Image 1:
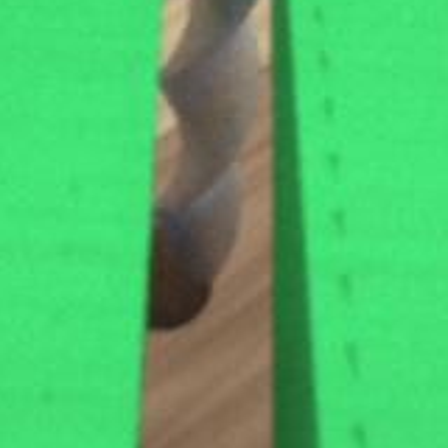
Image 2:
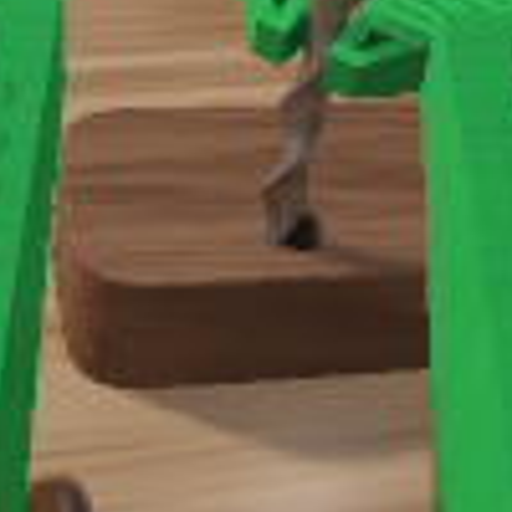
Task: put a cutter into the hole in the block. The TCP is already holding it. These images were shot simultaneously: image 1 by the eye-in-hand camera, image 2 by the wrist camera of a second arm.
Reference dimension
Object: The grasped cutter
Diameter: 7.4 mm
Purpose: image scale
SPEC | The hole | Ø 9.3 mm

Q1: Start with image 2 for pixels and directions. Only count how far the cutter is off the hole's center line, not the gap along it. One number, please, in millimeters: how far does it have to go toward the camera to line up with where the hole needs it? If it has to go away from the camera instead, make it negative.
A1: -2 mm
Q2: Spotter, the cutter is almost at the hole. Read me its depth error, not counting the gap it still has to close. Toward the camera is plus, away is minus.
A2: +2 mm
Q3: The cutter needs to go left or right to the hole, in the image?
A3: Right
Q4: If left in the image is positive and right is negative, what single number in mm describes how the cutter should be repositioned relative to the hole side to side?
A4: -4 mm
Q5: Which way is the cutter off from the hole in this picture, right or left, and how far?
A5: Left, 4 mm
